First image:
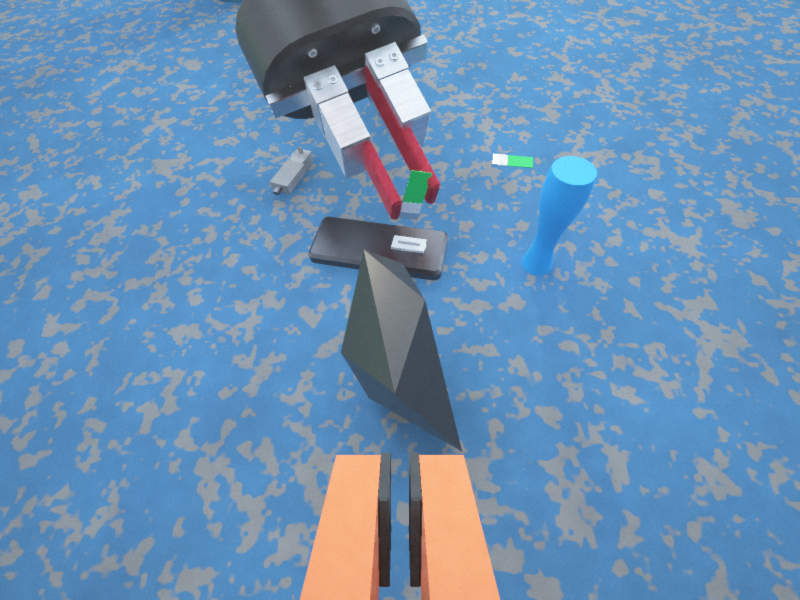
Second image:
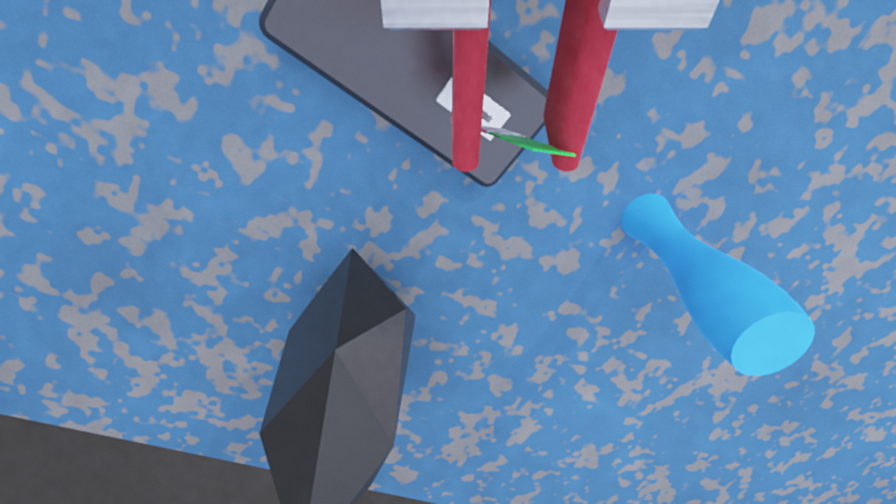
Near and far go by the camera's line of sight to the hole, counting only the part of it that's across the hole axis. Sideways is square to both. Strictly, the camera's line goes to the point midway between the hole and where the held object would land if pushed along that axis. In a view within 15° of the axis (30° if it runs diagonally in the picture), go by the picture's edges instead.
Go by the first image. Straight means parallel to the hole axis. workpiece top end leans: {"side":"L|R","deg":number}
{"side":"R","deg":16}

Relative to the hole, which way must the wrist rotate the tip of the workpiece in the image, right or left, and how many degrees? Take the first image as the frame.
Right, 16 degrees

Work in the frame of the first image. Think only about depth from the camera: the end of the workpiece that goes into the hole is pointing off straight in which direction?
Toward the camera

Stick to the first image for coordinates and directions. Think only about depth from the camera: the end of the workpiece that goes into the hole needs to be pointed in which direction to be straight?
Away from the camera

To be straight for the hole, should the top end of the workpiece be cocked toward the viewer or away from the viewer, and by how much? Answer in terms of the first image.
Toward the viewer, 13°

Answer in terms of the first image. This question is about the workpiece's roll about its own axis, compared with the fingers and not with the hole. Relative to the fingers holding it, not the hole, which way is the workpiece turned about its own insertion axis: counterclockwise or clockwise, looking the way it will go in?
Clockwise

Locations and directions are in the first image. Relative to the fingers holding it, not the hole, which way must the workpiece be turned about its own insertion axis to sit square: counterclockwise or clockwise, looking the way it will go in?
Counterclockwise

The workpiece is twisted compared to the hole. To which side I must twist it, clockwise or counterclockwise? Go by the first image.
Clockwise

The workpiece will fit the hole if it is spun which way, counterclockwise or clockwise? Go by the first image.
clockwise
